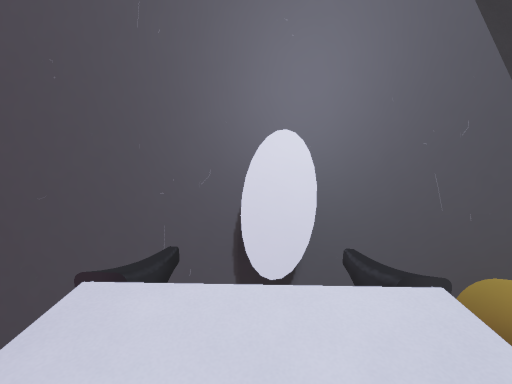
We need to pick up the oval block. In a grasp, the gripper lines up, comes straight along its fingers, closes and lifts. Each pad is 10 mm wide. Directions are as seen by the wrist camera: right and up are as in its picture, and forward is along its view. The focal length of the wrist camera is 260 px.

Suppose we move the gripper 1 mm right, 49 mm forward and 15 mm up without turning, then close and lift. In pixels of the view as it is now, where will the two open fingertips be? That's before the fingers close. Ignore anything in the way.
(199, 218) and (321, 219)

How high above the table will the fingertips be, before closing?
6 mm

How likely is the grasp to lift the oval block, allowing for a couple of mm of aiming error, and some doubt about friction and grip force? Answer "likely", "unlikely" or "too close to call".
likely

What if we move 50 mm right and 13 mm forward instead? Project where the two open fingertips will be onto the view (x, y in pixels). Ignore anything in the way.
(268, 249) and (419, 251)

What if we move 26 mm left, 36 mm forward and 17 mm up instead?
(156, 217) and (287, 219)

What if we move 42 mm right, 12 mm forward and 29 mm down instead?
(254, 297) and (406, 300)

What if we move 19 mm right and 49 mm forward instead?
(223, 238) and (345, 240)

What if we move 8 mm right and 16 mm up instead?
(193, 226) and (357, 228)

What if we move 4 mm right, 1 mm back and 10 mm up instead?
(185, 235) and (350, 238)

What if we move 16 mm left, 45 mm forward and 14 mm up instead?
(175, 220) and (300, 221)
